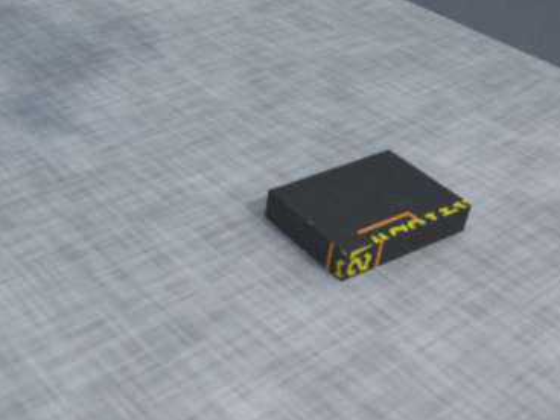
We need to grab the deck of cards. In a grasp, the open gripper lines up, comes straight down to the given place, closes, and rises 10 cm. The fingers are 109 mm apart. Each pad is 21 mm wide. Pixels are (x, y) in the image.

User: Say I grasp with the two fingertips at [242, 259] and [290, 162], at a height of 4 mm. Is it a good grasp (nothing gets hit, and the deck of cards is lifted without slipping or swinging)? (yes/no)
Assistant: no
